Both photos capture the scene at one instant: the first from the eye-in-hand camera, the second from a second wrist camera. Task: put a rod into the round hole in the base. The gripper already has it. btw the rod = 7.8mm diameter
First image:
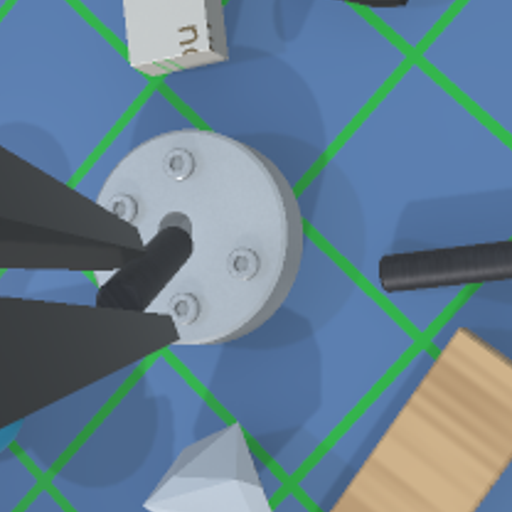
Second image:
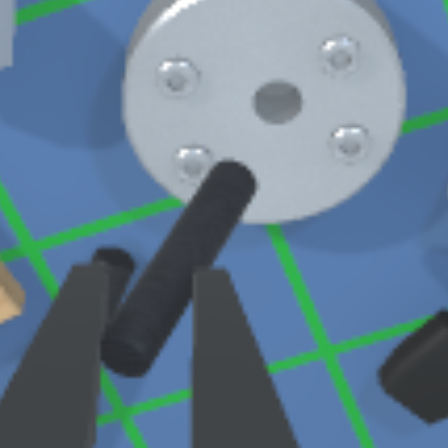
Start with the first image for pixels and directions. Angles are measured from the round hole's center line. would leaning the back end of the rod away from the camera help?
yes
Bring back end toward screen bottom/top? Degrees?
Toward screen top, 14°
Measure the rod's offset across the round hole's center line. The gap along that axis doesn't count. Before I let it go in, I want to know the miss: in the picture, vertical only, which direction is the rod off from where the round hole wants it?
Down
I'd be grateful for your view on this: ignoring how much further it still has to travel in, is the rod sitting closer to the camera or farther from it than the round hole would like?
closer
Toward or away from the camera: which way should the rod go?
Away from the camera
